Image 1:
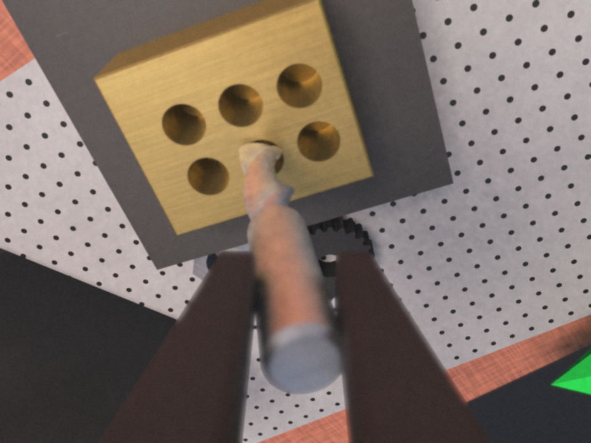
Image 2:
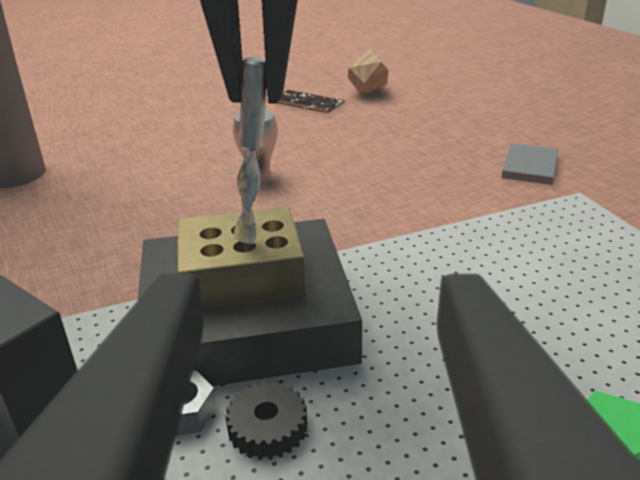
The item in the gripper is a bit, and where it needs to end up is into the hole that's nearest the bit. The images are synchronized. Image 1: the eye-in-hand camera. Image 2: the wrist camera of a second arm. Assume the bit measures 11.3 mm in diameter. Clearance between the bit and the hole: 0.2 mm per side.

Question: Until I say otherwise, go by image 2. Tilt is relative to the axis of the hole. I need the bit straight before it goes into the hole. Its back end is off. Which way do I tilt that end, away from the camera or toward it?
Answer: Toward the camera.
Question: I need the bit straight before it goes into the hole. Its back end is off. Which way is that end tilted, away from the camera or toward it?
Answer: Away from the camera.
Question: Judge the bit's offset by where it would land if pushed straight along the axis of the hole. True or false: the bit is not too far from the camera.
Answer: False
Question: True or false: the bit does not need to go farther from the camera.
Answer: True
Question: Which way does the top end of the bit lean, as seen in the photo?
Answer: Right
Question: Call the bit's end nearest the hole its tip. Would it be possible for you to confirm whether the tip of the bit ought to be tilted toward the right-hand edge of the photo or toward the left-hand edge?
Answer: It ought to be tilted toward the right-hand edge.
